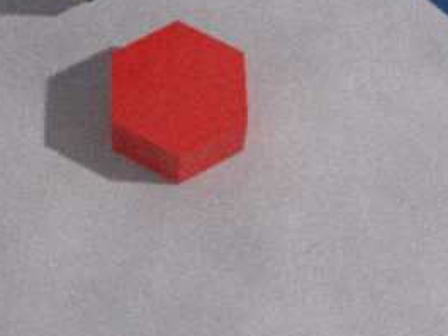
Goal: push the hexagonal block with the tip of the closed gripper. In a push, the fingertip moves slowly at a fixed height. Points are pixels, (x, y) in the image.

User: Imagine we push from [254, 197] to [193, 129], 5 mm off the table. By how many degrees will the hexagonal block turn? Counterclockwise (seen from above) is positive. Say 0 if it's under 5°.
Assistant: 0
